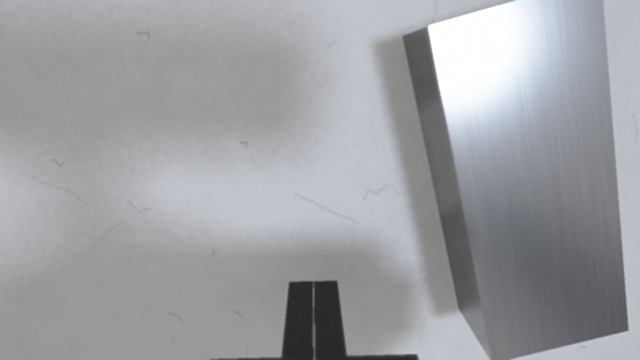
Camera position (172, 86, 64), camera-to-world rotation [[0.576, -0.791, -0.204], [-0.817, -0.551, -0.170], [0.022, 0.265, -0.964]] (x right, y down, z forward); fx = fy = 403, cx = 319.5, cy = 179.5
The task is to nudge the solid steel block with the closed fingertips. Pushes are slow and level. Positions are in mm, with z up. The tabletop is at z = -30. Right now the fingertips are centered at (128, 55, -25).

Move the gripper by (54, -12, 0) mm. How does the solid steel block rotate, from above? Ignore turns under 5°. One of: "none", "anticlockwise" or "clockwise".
clockwise

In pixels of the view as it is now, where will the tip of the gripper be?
(496, 147)

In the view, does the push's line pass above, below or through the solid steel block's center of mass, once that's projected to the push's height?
Above it
